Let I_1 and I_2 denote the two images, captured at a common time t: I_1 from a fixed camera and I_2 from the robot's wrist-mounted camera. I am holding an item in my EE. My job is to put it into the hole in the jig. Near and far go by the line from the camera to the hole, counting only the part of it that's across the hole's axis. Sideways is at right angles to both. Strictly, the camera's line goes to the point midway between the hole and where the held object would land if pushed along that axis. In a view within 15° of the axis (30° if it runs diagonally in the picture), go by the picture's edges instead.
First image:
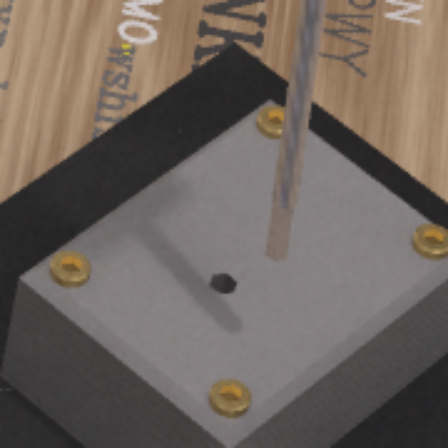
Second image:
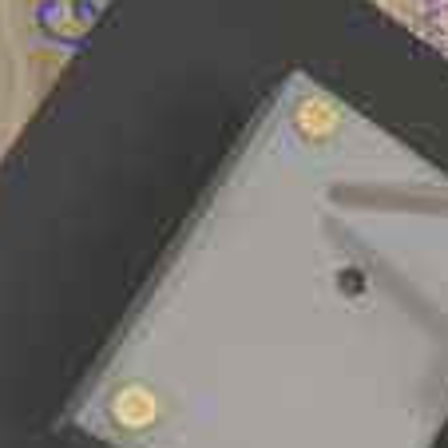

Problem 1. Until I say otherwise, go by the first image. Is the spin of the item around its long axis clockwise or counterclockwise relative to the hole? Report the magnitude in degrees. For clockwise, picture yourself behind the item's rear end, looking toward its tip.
Can't tell exactly from this view: probably between 4° clockwise and 28° counterclockwise. I'd look again from closer, or from another side.
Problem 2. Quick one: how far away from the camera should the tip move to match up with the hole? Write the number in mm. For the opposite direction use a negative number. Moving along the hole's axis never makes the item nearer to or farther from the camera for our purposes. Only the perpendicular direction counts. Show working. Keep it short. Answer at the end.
The first image: tip at (276, 255), hole at (223, 283)
The second image: tip at (340, 193), hole at (351, 282)
Let g be the gap along the axis, d the offset away from the first image's camera, and s the offset to the right in the first image
s ≈ 7.0 mm
In the first image it looks 6.0 mm out along the axis: 0.68 g + 0.74 d - 0.01 s = 6.0
In the second image it looks -11.2 mm across the axis (down is positive): 0.89 d - 0.45 s = -11.2
Solving: g = 18.8 mm, d = -9.0 mm
Answer: 9.0
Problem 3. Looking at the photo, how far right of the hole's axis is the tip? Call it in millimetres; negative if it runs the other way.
7.0
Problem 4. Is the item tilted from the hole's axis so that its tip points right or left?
right
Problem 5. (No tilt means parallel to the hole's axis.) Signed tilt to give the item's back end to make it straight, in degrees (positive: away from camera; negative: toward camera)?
-11°
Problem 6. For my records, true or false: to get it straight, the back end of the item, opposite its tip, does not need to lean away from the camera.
True
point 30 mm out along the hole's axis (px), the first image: (254, 152)
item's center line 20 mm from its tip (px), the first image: (292, 147)
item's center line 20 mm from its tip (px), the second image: (398, 197)
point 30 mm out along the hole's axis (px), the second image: (418, 251)
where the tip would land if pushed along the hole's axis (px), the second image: (303, 217)
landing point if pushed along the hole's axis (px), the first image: (256, 336)
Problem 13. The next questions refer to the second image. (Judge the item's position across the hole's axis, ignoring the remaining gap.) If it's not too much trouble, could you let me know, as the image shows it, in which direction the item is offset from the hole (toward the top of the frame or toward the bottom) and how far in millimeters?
Toward the top of the frame, 11.3 mm
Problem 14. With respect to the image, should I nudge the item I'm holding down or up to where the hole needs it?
down
